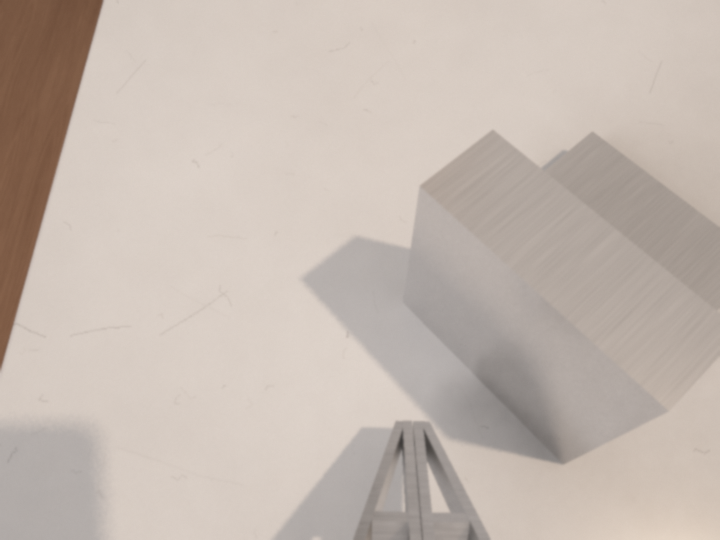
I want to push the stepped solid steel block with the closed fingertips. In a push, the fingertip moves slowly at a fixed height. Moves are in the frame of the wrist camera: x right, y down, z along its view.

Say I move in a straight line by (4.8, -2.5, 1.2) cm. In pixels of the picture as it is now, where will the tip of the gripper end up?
(603, 317)

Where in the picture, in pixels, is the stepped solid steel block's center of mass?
(559, 292)

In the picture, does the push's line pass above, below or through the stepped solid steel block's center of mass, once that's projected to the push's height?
Below it

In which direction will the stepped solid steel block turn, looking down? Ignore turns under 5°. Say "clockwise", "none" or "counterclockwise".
counterclockwise
